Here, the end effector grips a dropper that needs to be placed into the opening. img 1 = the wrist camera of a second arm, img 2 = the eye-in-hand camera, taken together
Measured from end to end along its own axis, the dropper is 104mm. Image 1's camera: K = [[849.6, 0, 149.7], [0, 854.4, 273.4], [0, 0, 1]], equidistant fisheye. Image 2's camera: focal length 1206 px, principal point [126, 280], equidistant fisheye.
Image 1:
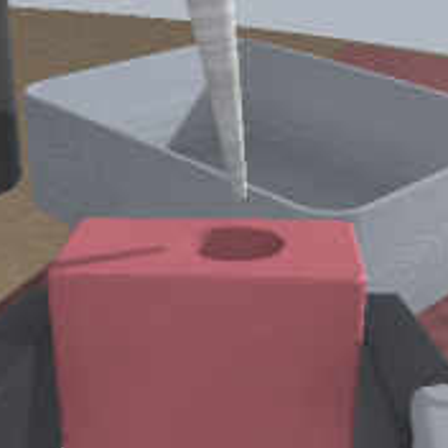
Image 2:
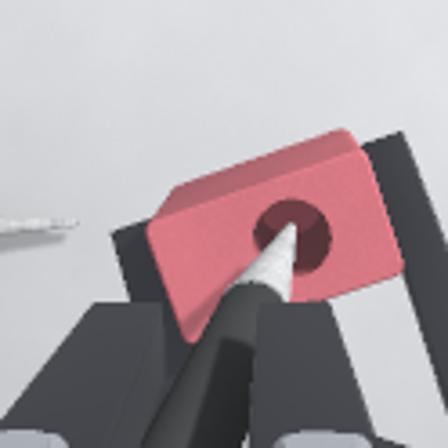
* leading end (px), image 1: [240, 196]
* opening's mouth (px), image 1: [235, 243]
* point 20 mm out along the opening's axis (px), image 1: [234, 99]
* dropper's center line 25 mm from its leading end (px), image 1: [212, 17]
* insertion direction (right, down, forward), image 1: [0.04, 0.93, 0.38]
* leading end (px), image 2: [291, 228]
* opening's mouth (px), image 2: [292, 238]
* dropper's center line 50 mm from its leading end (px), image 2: [250, 318]
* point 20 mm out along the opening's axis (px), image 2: [293, 259]
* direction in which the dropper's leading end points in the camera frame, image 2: [0.23, -0.27, 0.93]
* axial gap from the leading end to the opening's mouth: 5.9 mm
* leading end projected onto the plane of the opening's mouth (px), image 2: [290, 223]
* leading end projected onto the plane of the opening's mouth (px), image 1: [240, 236]
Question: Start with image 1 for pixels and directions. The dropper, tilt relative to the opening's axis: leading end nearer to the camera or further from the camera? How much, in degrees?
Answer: further, 2 degrees
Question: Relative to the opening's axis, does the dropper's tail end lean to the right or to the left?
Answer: left
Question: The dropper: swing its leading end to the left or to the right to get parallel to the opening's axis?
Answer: left
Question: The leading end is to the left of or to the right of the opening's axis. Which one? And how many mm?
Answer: right, 0.7 mm
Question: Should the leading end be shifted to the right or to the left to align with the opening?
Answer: left
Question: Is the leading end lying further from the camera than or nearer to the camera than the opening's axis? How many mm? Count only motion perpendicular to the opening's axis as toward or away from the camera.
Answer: further, 2.5 mm
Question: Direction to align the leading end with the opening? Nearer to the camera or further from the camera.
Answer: nearer
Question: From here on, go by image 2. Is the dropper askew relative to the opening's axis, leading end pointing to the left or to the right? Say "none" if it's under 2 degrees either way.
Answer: right
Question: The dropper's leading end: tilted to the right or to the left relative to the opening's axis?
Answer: right
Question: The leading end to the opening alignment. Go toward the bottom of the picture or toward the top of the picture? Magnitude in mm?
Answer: down, 2.6 mm
